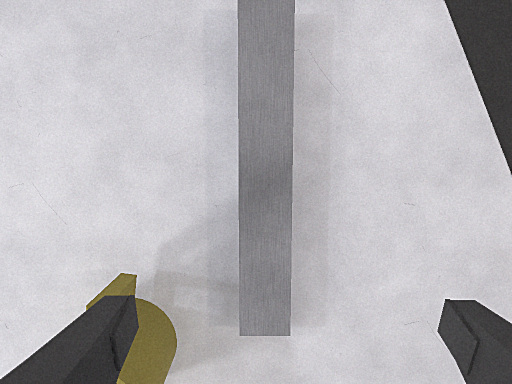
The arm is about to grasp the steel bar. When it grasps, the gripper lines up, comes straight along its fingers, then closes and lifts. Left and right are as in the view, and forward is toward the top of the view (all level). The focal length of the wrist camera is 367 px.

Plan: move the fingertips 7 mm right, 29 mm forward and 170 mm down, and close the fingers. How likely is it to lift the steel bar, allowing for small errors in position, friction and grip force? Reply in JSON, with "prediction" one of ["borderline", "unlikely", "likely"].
{"prediction": "borderline"}

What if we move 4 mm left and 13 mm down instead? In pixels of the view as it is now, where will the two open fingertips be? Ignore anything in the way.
(138, 292) and (408, 296)

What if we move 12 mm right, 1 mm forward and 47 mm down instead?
(200, 258) and (412, 261)
